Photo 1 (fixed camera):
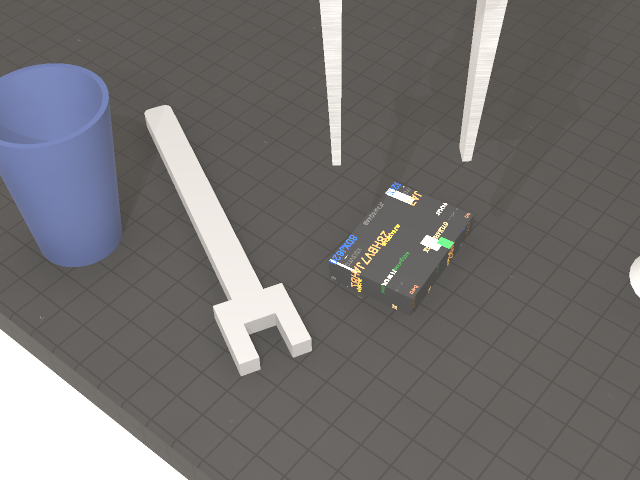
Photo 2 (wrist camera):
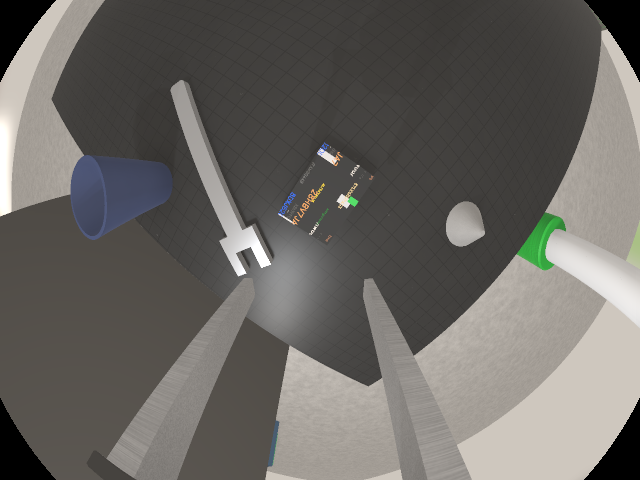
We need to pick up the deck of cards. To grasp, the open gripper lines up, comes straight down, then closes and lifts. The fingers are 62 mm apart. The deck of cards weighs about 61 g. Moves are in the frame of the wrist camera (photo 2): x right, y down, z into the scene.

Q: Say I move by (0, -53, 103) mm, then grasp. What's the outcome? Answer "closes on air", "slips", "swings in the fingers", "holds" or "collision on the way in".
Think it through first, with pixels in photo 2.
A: Open fingertips: (283, 214) and (344, 213)
Their height above the table: 4 mm
Way in: a finger hits the deck of cards at (277, 213).
Answer: collision on the way in

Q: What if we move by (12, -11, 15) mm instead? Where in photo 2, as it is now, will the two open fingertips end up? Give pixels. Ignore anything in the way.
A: (278, 264) and (378, 264)

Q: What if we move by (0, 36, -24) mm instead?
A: (246, 361) and (369, 365)

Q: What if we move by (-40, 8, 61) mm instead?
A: (231, 279) and (300, 281)

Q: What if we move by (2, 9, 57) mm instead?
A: (276, 283) and (352, 283)
